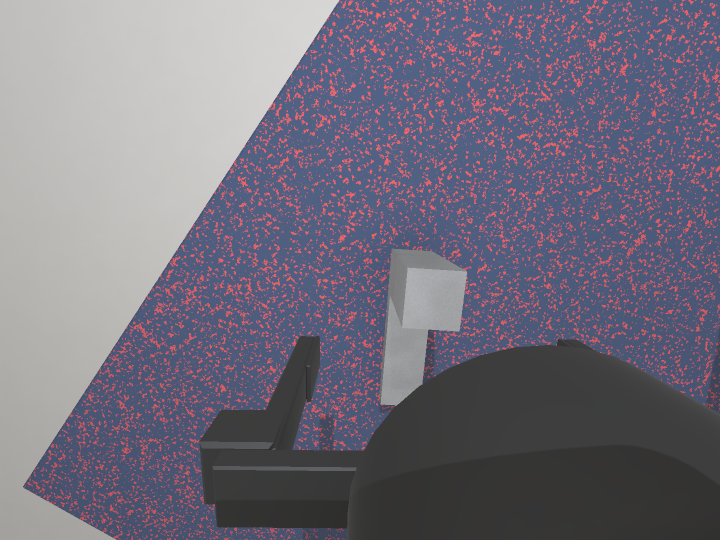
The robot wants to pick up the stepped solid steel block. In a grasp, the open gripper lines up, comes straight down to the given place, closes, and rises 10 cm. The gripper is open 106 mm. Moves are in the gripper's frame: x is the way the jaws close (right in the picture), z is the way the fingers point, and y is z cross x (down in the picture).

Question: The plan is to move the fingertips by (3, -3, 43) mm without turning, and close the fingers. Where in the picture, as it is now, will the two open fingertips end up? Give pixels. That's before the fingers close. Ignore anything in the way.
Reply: (334, 314) and (518, 317)

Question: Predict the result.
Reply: It's held firmly, and lifts cleanly.

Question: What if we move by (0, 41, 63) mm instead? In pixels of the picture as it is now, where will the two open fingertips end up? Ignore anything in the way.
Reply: (331, 368) and (491, 370)

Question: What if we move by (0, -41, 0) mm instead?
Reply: (319, 259) and (567, 263)

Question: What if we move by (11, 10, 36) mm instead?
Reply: (347, 340) and (535, 343)

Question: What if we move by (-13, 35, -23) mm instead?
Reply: (280, 457) and (545, 459)
